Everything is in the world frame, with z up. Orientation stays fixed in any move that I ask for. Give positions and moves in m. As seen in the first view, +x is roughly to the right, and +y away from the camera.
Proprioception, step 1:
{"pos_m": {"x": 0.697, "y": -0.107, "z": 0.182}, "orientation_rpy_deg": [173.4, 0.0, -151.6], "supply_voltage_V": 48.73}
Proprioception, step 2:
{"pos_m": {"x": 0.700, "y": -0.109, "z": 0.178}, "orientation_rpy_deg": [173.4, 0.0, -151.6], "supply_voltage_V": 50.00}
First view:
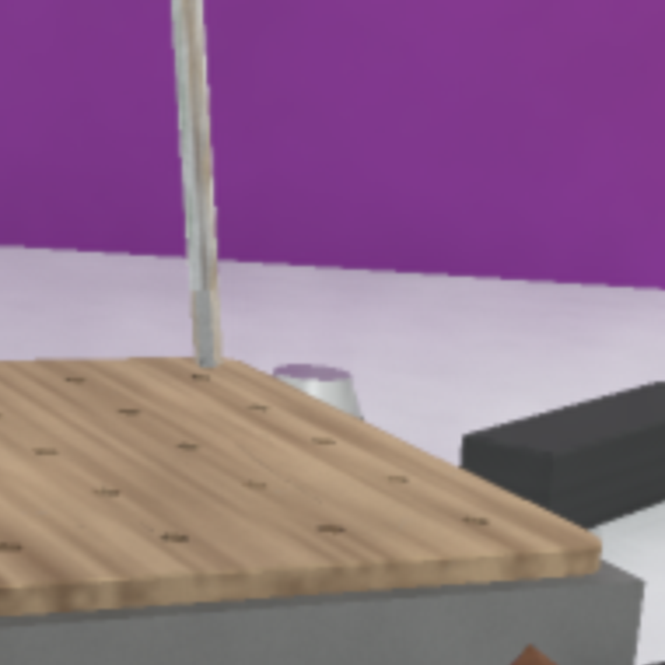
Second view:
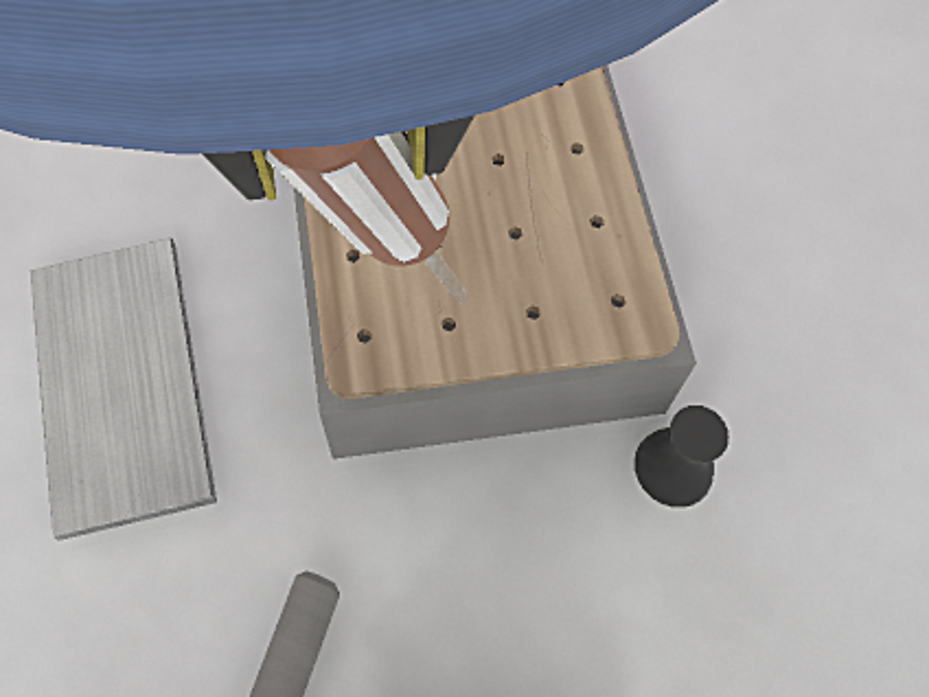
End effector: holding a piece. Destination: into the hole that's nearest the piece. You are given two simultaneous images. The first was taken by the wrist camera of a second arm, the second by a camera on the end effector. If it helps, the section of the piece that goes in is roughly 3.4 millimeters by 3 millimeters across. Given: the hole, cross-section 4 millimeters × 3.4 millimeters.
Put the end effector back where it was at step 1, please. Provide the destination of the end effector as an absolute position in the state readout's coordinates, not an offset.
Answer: {"x": 0.697, "y": -0.107, "z": 0.182}

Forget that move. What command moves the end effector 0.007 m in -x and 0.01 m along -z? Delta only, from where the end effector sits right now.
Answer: {"x": -0.007, "y": 0.000, "z": -0.010}
